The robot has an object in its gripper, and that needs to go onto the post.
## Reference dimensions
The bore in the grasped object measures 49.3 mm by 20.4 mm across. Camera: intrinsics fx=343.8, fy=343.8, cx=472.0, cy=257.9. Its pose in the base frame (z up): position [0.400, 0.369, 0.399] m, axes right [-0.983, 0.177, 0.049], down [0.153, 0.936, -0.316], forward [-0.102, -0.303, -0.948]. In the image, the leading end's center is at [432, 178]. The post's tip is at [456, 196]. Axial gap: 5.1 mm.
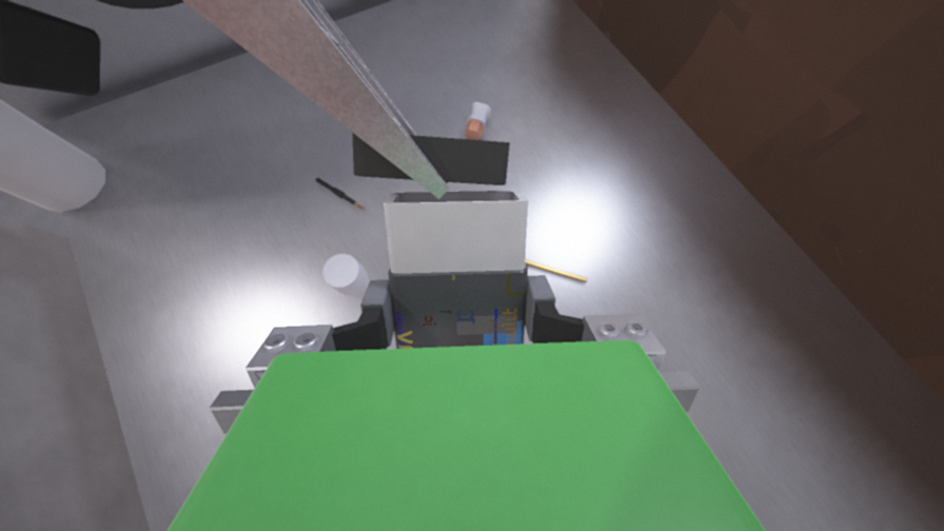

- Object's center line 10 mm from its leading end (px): [433, 149]
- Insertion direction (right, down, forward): [0.01, 0.93, 0.37]
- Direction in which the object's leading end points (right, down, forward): [-0.07, 0.95, 0.31]
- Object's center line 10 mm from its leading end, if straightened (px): [430, 149]
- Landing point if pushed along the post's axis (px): [433, 191]
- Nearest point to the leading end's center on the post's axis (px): [456, 181]
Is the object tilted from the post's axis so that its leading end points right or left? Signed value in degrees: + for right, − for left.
-5
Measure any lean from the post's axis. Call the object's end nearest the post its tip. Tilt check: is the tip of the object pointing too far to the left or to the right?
left
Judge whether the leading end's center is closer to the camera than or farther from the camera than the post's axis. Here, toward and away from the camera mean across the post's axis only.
Farther
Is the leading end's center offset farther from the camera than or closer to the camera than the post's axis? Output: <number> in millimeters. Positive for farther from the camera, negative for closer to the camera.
10
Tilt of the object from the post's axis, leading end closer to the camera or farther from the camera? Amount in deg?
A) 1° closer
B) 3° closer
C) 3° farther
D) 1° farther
B
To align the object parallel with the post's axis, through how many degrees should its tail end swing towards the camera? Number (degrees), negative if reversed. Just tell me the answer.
3
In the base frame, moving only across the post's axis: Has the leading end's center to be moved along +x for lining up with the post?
No
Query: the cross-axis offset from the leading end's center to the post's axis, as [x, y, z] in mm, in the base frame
[-7.6, 7.5, 7.7]
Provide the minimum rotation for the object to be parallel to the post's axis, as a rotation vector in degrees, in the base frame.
[-3, 3, 4]
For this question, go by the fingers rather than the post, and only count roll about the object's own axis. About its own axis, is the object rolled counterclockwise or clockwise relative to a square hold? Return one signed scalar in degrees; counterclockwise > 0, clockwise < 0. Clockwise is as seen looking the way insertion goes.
0
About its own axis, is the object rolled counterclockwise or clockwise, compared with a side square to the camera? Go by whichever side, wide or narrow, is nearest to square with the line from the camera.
Clockwise
